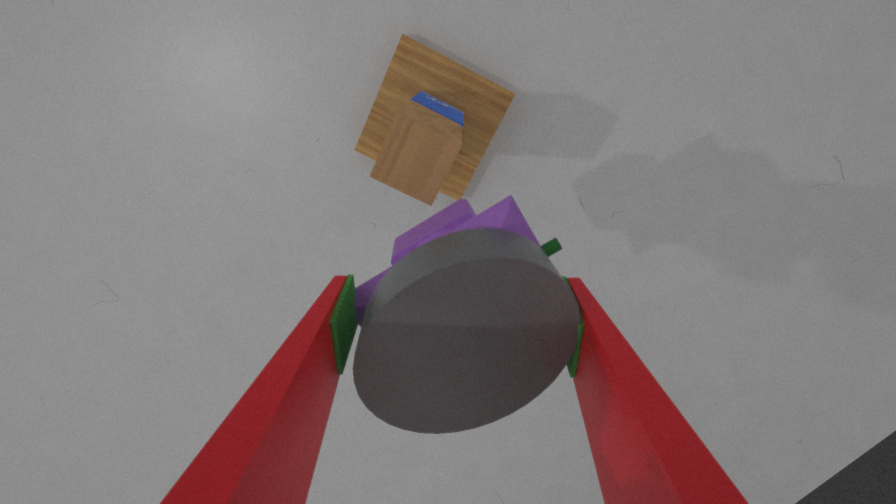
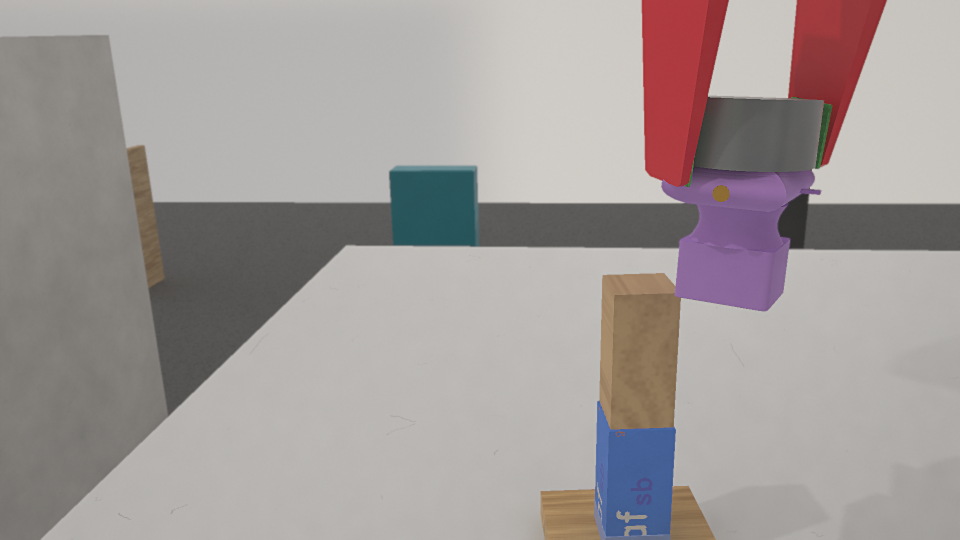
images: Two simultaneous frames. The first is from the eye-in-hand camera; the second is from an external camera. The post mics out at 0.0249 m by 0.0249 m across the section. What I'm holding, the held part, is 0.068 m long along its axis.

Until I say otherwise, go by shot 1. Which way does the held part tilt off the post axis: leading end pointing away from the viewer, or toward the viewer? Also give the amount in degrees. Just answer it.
Away, 2 deg
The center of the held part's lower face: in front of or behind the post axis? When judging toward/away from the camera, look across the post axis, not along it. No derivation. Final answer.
Behind
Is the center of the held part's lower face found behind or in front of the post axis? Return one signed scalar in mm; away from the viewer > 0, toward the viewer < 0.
30.6
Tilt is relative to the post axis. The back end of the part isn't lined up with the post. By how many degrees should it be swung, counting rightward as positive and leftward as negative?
-4°
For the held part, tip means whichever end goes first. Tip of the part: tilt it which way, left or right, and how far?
4° to the right
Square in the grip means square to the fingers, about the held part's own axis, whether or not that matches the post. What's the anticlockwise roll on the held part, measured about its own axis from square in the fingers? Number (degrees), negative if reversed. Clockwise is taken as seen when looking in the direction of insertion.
32
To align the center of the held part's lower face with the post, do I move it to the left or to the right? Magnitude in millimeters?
Left, 19.0 mm
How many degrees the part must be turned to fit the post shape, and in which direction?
32° counterclockwise
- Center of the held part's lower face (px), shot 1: (450, 252)
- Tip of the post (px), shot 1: (414, 161)
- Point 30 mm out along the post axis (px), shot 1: (405, 180)
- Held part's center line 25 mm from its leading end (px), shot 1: (454, 279)
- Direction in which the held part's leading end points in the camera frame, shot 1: [-0.05, -0.35, 0.94]
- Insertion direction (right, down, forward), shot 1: [0.03, -0.38, 0.93]
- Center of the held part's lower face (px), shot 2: (729, 294)
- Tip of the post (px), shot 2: (640, 283)
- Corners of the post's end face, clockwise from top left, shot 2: (602, 274), (664, 273), (681, 293), (614, 295)
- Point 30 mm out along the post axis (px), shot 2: (643, 207)
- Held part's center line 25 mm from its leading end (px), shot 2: (737, 225)
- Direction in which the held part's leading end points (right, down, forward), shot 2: [-0.03, 0.97, 0.24]
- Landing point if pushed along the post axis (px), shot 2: (729, 302)
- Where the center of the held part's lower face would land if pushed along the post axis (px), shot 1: (450, 249)
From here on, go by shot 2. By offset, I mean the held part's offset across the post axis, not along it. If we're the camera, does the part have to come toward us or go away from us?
away from us
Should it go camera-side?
No.
